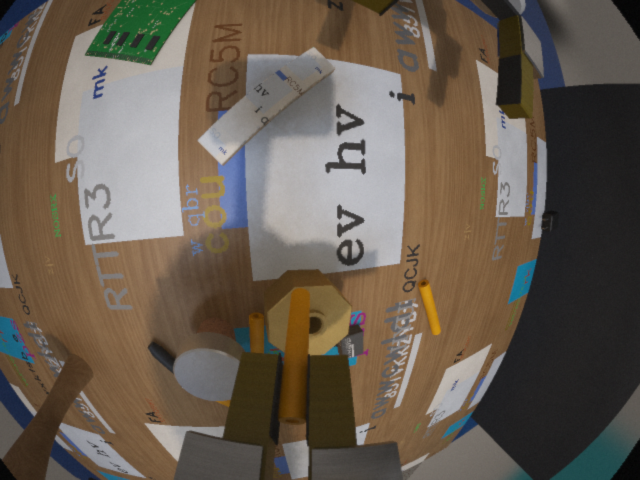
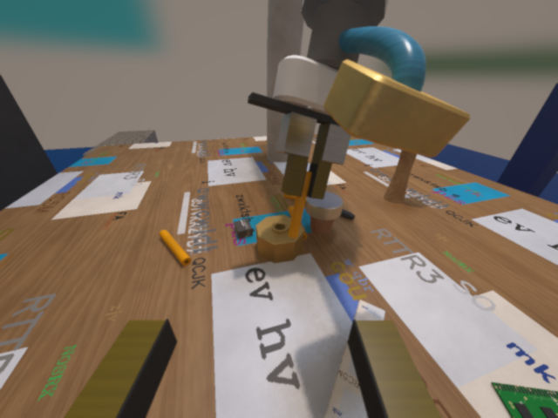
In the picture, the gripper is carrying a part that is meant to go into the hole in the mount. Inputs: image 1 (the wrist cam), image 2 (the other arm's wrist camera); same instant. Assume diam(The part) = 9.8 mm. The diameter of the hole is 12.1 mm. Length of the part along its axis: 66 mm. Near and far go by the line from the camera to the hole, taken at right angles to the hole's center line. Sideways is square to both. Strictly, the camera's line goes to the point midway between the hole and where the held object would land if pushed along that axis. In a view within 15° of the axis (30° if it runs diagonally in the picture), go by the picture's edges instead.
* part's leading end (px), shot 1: (300, 295)
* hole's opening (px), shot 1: (312, 326)
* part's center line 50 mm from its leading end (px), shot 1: (294, 381)
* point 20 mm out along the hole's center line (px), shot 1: (322, 347)
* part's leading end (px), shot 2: (292, 236)
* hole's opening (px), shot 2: (280, 226)
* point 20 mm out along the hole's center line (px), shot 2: (280, 210)
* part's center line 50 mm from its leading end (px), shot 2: (303, 188)
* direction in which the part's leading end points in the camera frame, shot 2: [-0.19, 0.96, 0.23]
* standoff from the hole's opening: 1.9 mm
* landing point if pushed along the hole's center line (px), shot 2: (292, 237)
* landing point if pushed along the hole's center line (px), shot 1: (299, 293)
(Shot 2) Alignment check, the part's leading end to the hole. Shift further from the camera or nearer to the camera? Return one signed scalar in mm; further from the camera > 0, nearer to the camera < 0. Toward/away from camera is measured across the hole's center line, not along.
+19.2
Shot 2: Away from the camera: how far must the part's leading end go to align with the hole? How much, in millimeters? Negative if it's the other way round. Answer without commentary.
+19.2
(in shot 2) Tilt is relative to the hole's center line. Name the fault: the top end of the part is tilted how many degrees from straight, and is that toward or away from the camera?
18.8 degrees away from the camera
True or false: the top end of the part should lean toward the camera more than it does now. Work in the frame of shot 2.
True
